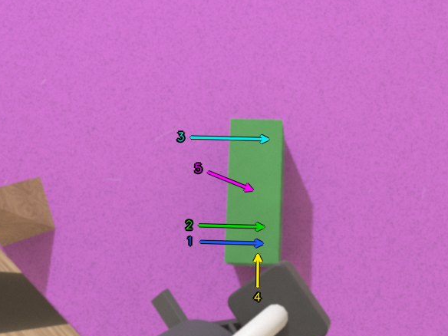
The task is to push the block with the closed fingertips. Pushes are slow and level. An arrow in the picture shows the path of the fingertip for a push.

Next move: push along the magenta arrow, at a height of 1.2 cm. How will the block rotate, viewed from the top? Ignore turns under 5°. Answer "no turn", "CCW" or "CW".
CW
